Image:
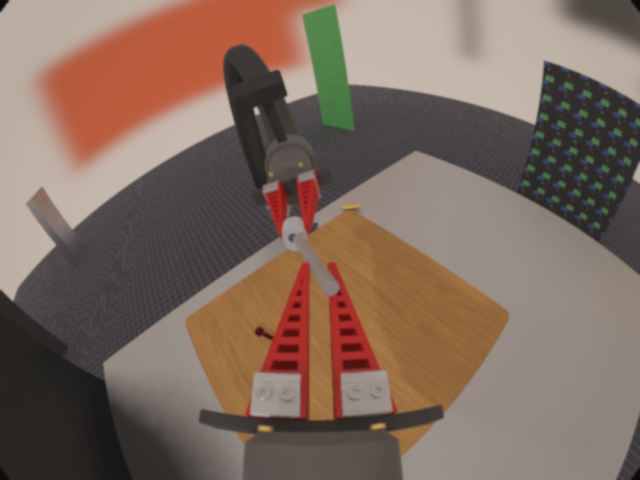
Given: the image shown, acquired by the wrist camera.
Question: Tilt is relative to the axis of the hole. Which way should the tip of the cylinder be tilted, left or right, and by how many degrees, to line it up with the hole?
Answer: Right, 11 degrees

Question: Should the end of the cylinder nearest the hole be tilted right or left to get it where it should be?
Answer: right

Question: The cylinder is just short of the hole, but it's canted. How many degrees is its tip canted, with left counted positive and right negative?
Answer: +11°

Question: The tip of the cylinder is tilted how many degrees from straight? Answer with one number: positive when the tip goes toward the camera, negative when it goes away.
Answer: -10°

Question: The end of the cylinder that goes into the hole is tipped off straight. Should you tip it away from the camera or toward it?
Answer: toward

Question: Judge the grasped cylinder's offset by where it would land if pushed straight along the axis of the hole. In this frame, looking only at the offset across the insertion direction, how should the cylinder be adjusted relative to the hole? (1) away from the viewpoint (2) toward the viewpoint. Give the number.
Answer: 1

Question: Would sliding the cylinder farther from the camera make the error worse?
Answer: No

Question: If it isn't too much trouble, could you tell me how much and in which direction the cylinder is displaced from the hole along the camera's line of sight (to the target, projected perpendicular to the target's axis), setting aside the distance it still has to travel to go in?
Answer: 2.5 mm toward the camera

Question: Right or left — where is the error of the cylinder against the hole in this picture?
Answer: Right
